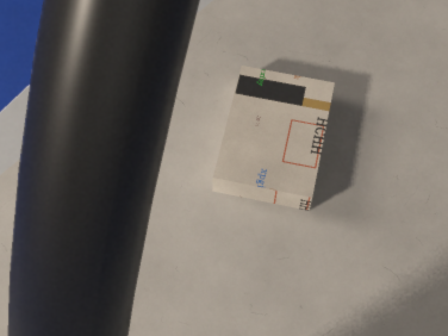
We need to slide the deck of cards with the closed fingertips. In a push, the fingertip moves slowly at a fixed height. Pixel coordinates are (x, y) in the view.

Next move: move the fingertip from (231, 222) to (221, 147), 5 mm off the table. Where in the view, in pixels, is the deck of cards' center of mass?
(274, 136)

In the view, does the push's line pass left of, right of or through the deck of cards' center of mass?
Left of it

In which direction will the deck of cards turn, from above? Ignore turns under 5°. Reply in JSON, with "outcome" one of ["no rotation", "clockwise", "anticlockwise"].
{"outcome": "clockwise"}
